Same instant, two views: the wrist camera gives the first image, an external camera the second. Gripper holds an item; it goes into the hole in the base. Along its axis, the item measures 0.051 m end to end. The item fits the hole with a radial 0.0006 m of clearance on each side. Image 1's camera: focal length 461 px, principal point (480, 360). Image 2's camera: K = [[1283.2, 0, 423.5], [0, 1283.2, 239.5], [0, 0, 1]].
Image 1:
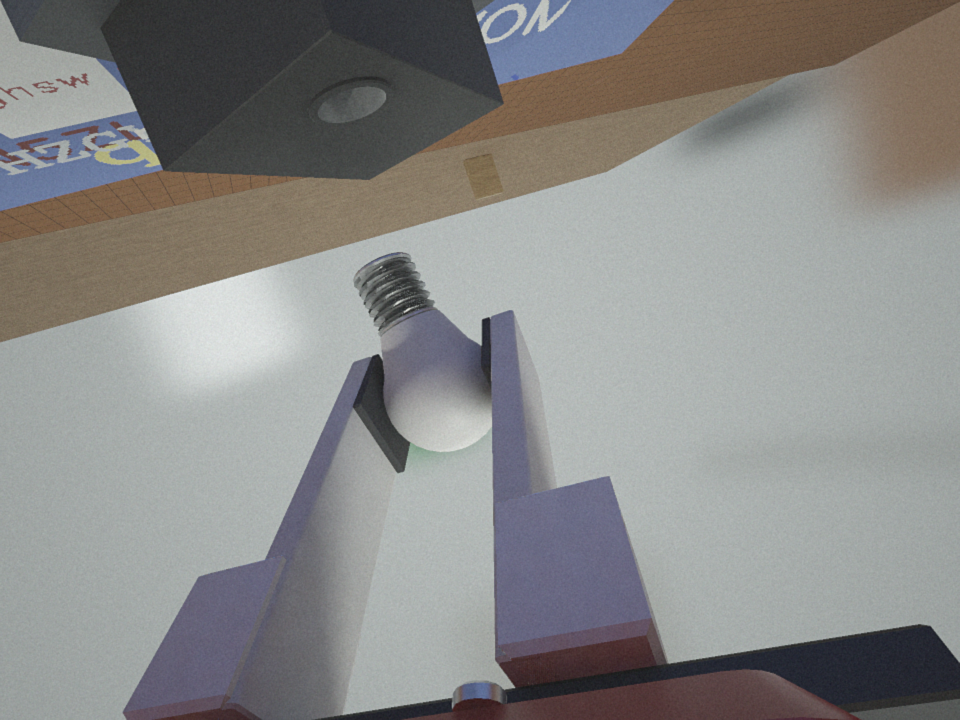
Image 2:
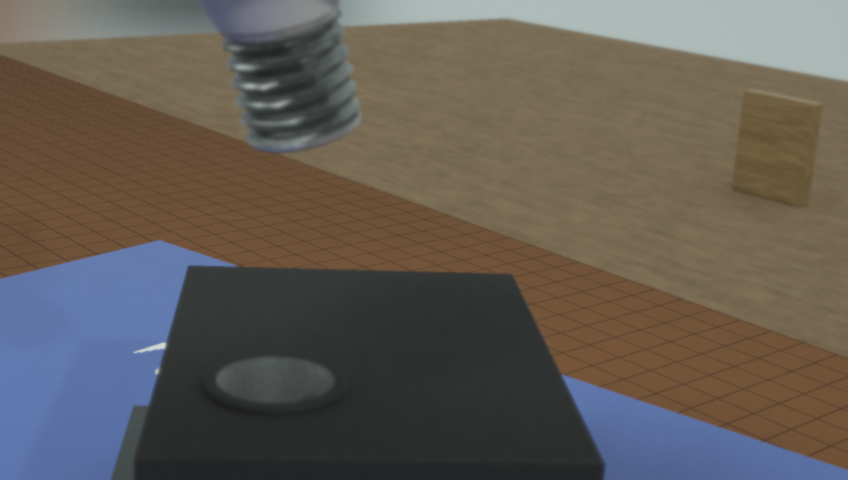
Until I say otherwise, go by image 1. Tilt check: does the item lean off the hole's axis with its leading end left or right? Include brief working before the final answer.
Leading end at (381, 268)
50 mm back along its center line: (469, 441)
If it were straight, that would be at (447, 441)
The difference has a component of 20.8 px right
At about 3.81 px/mm, that's 20.8 / 3.81 = 5.5 mm
Its tail end leans asin(5.5 / 50) = 6° that way, so its leading end points left
=> left

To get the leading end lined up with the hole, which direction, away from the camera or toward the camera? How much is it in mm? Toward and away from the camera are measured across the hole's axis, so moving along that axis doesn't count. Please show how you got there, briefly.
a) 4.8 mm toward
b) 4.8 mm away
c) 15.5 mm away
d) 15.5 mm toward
Image 1: leading end at (381, 268), hole at (352, 105)
Image 2: leading end at (304, 130), hole at (275, 379)
Let g be the gap along the axis, d the offset away from image 1's camera, and s the offset to the right in image 1
s ≈ -7.5 mm
In image 1 it looks 36.3 mm out along the axis: 0.93 g + 0.37 d + 0.01 s = 36.3
In image 2 it looks 3.1 mm across the axis (right is positive): 0.6 d - 0.8 s = 3.1
Solving: g = 41.0 mm, d = -4.8 mm
=> b

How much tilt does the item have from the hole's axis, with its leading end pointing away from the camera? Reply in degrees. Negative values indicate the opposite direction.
+15

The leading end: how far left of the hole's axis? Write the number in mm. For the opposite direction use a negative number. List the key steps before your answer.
Leading end at (381, 268), hole at (352, 105)
Gap along the axis ≈ 41.1 mm
Pushed straight in, it lands at (320, 106)
Its miss has a component of 30.2 px left
Scale that way ≈ 4.01 px/mm
Offset = 30.2 / 4.01 = 7.5 mm
=> +7.5

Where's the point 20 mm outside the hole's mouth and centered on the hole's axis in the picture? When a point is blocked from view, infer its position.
(380, 183)

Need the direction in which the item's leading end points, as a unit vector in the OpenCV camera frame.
[-0.46, -0.89, 0.08]

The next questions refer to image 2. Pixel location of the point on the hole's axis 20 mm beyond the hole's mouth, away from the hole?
(278, 255)

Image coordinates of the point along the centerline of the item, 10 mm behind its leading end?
(289, 62)

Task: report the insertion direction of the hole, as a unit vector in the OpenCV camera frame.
[-0.06, 0.96, 0.29]

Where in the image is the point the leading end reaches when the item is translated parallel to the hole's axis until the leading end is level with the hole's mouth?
(296, 401)

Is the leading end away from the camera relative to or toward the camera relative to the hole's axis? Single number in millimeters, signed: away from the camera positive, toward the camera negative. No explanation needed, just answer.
-8.3

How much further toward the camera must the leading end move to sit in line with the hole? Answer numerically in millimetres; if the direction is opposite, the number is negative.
-8.3

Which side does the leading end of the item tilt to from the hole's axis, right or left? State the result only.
right
